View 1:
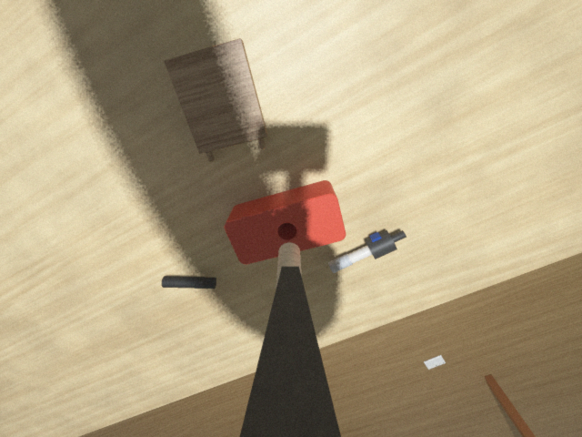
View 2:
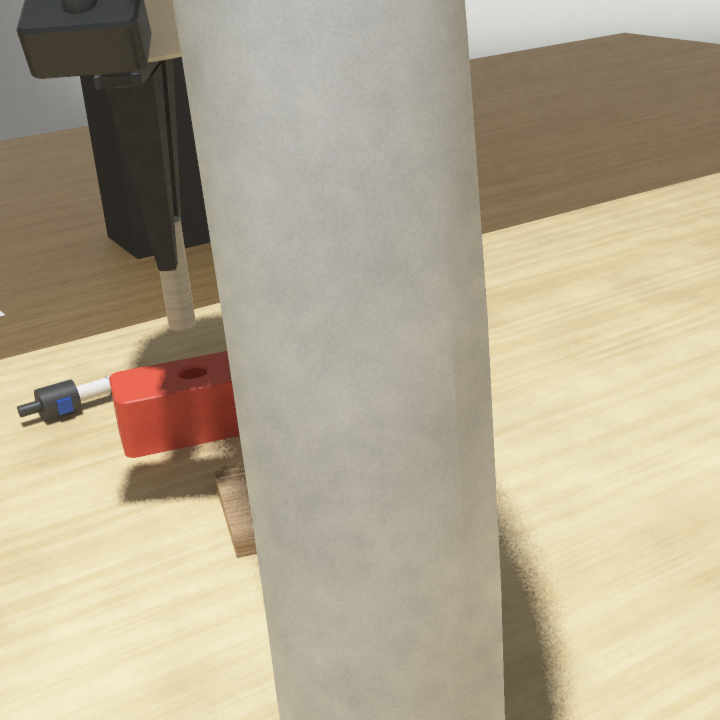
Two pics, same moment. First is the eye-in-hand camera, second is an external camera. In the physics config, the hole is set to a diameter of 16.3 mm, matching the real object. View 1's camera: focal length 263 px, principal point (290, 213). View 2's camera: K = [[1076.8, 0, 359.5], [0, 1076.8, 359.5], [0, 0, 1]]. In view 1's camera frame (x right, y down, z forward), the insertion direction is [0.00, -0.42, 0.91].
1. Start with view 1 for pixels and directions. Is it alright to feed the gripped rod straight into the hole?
Not yet. Move the gripped rod 0.0020 m left. Then push it straight in.
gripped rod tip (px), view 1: (289, 251)
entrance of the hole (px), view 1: (287, 232)
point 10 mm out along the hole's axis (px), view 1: (287, 238)
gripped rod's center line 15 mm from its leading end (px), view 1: (289, 263)
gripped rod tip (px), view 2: (182, 324)
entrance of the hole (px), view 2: (192, 371)
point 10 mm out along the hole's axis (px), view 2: (190, 356)
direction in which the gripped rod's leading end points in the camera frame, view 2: [0.07, 0.89, 0.44]
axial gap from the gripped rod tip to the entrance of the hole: 0.0297 m
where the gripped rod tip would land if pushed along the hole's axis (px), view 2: (189, 371)
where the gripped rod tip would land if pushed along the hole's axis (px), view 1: (289, 232)
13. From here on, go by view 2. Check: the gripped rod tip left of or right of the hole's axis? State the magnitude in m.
left, 0.0020 m
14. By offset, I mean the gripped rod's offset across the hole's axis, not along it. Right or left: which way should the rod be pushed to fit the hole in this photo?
It should be pushed to the right.
